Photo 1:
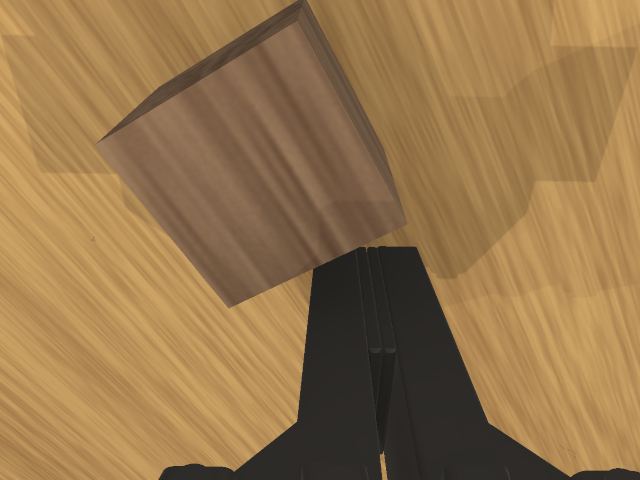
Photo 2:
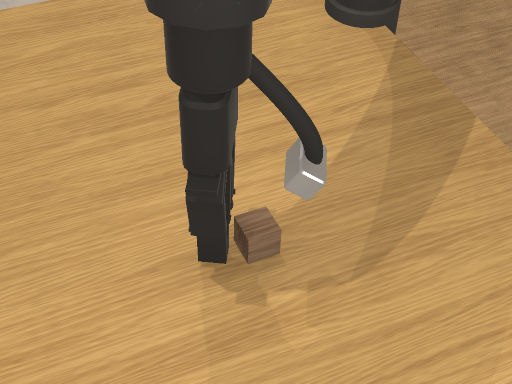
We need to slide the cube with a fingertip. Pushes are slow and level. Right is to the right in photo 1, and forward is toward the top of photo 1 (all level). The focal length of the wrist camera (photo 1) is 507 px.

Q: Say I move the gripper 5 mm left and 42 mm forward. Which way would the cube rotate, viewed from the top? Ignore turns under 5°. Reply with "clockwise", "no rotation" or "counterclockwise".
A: counterclockwise
